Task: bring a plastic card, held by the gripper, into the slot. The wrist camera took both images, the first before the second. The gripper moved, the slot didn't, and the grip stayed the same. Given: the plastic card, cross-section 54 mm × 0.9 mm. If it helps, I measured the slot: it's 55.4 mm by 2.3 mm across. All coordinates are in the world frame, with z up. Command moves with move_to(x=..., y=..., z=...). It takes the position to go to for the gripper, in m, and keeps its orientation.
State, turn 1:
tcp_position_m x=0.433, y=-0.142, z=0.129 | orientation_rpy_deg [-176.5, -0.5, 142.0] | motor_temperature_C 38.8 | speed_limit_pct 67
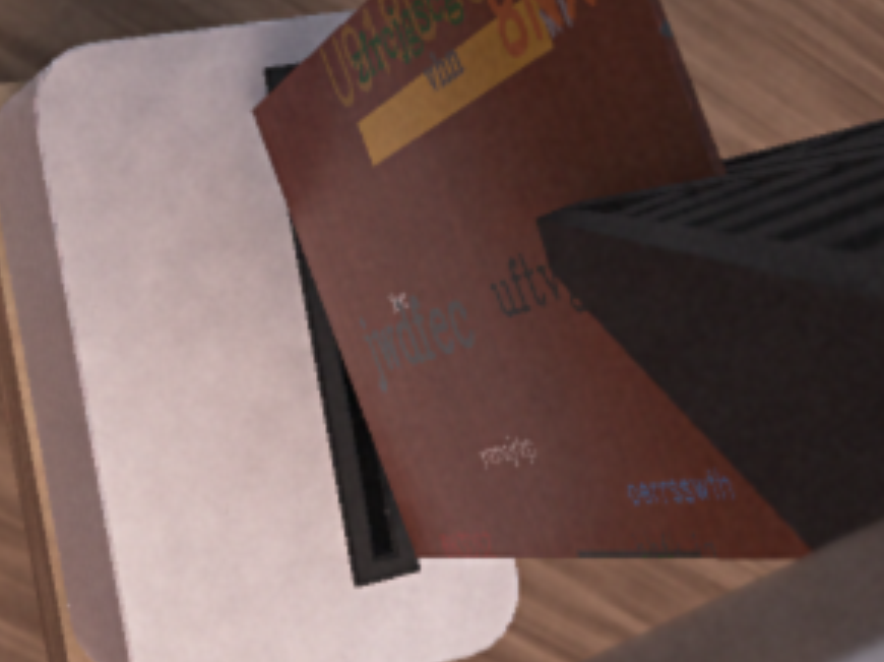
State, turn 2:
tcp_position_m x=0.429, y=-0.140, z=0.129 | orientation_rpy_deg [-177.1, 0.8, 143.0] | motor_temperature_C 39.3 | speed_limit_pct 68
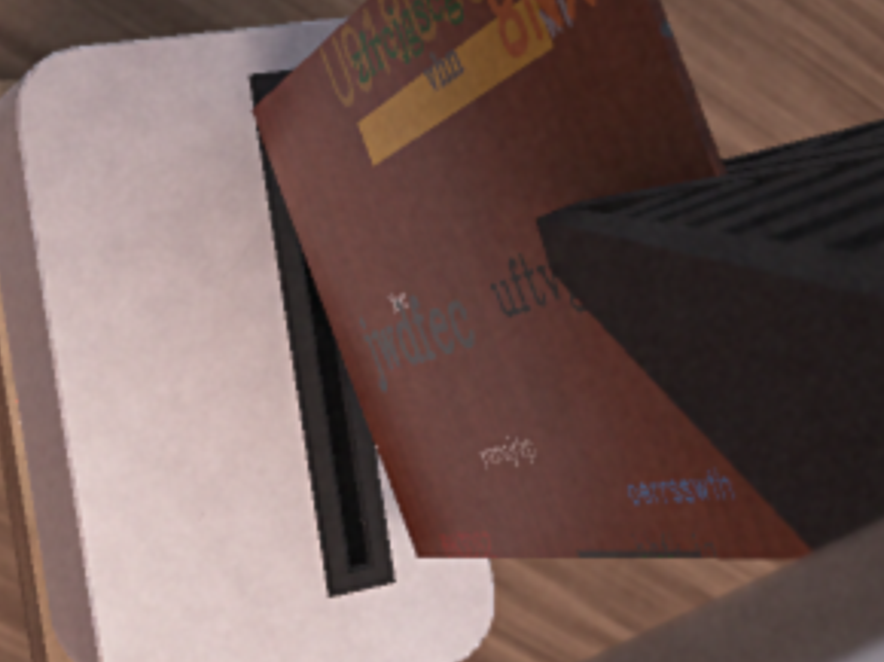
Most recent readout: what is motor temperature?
39.3 C
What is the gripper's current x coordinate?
0.429 m
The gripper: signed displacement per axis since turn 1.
x=-0.004, y=0.002, z=0.000
